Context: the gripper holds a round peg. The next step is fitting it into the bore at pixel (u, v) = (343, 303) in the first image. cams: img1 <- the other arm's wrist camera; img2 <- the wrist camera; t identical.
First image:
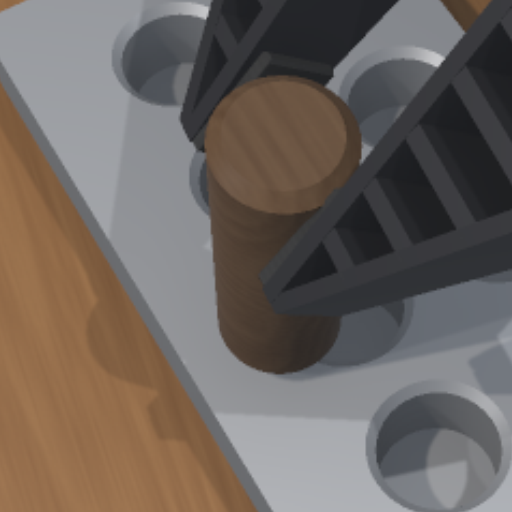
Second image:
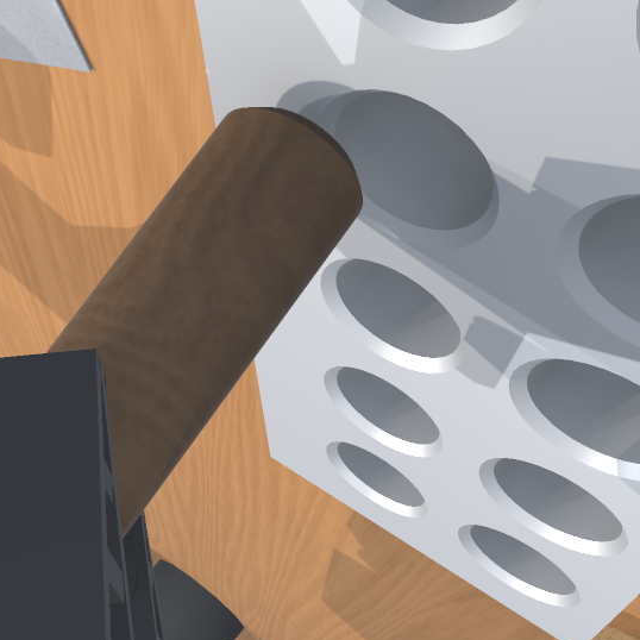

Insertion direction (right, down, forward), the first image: [0.00, 0.44, 0.90]
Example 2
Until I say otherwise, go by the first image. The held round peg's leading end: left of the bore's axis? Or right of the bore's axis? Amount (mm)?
10.3 mm left
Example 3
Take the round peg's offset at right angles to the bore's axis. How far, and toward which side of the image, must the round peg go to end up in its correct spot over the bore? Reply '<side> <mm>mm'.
right 10.3mm
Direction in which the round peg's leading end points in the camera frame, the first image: [-0.08, 0.36, 0.93]
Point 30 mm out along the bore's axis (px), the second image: (233, 372)
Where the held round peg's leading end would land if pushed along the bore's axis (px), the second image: (317, 135)
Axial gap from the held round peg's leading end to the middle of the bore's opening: 3.4 mm
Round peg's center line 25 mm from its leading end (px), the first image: (281, 252)
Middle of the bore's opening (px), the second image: (401, 174)
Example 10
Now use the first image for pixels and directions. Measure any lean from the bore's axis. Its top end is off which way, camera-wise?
Toward the camera.
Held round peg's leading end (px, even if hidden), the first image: (279, 321)
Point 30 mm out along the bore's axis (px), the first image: (336, 203)
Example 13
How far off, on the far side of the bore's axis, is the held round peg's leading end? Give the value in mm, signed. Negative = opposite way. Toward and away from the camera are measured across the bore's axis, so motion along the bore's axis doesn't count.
-3.7
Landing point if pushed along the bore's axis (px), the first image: (281, 331)
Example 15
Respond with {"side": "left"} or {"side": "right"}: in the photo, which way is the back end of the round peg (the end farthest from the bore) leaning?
{"side": "right"}
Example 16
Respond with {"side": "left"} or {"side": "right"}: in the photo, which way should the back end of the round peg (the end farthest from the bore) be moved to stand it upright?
{"side": "left"}
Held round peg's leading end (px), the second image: (299, 155)
